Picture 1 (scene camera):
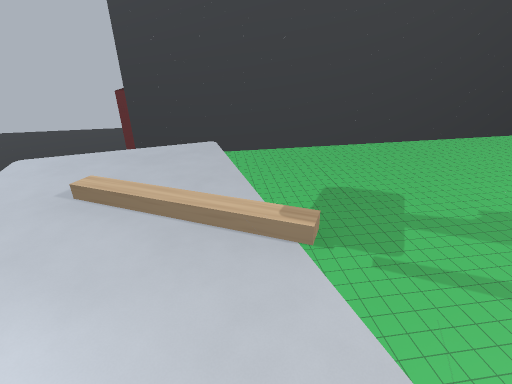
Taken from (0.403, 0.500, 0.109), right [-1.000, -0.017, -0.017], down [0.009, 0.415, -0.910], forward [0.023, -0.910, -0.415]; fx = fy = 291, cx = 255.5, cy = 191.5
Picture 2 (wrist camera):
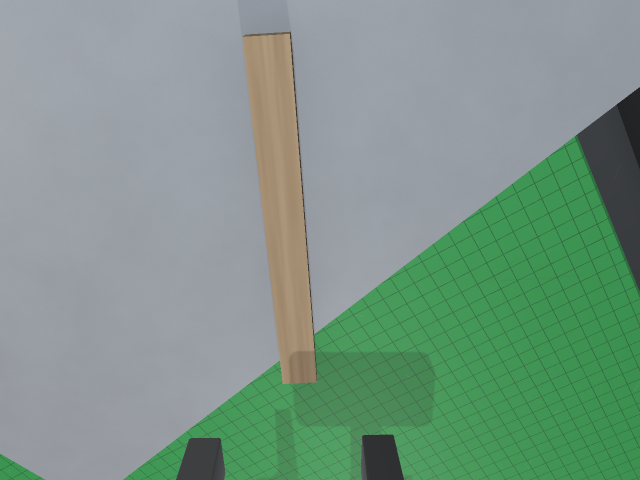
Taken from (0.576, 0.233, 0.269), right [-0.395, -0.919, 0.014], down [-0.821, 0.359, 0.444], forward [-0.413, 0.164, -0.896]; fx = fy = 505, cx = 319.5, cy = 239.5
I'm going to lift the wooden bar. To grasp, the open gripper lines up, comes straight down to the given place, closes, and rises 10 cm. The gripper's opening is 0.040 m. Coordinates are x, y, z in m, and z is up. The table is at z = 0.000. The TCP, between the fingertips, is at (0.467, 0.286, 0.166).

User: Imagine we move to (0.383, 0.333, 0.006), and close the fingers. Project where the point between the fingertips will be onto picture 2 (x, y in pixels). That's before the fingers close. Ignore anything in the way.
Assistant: (289, 357)

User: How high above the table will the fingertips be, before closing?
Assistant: 0.006 m

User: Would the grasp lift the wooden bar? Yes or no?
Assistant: Yes
